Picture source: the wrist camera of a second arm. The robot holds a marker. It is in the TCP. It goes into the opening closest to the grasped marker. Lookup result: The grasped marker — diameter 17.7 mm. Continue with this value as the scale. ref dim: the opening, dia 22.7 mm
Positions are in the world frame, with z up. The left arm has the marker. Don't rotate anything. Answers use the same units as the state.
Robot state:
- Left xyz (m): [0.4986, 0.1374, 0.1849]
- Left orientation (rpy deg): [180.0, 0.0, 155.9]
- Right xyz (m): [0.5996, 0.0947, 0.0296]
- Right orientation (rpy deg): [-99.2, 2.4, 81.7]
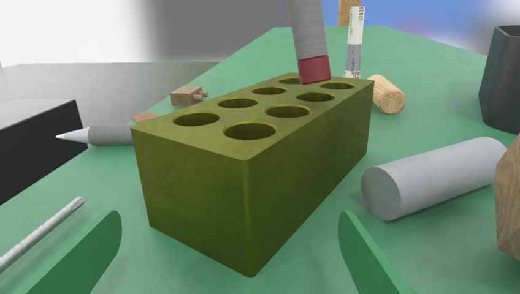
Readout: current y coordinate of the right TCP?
0.0947
